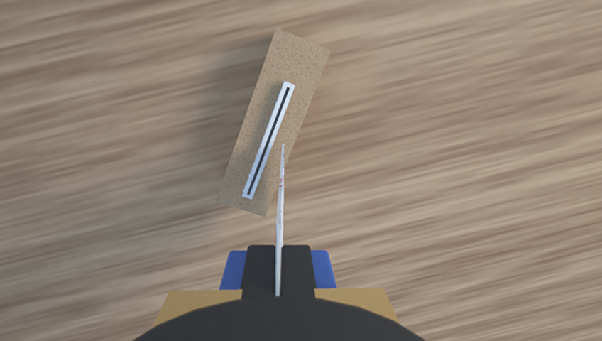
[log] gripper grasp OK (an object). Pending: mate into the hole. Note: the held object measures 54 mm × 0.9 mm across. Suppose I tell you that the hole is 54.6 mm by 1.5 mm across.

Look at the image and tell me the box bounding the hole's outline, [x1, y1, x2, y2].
[247, 88, 289, 193]
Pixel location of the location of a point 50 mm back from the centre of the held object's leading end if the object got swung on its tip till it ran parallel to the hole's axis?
(286, 252)
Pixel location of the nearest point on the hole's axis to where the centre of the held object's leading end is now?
(267, 144)
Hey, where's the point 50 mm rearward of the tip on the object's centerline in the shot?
(280, 250)
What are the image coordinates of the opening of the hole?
(267, 143)
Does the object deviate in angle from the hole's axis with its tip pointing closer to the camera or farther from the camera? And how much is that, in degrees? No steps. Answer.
Farther, 1 degree
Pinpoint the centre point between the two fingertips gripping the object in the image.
(278, 271)
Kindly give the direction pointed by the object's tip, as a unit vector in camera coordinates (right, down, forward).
[-0.03, -0.29, 0.96]
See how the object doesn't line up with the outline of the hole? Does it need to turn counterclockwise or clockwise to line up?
clockwise
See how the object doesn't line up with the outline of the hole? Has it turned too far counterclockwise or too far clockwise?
counterclockwise
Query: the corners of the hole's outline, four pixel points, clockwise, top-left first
(286, 88), (289, 89), (250, 193), (247, 192)
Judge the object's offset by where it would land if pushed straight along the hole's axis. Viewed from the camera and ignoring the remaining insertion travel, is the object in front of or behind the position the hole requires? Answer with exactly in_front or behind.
behind
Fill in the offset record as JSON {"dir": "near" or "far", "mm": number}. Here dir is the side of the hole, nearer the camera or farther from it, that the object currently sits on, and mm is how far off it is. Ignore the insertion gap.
{"dir": "far", "mm": 26.9}
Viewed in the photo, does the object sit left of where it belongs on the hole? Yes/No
No
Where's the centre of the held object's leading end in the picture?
(282, 198)
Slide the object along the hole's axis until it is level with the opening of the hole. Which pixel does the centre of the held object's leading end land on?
(282, 196)
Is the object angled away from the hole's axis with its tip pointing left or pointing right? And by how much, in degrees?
Right, 3 degrees
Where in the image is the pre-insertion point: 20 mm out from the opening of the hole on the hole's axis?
(266, 154)
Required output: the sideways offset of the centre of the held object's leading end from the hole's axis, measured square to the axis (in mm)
27.6 mm
